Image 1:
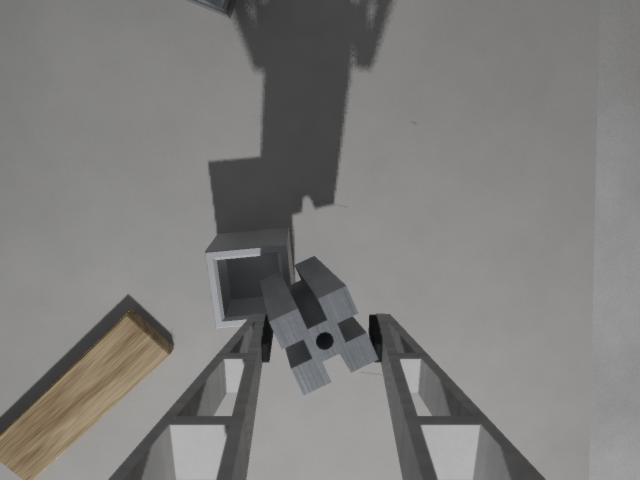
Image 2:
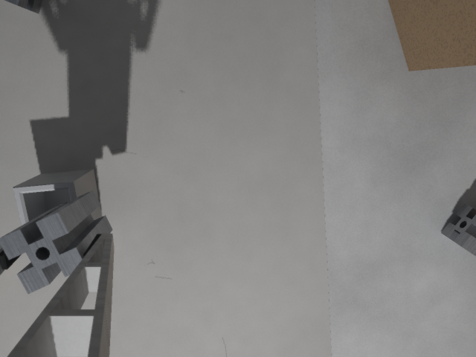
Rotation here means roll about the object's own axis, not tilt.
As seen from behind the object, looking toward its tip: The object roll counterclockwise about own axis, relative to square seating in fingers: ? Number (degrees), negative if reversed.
24
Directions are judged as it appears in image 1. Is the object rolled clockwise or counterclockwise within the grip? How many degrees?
24 degrees counterclockwise
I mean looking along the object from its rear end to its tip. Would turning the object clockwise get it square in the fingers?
yes
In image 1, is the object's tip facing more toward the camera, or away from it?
away
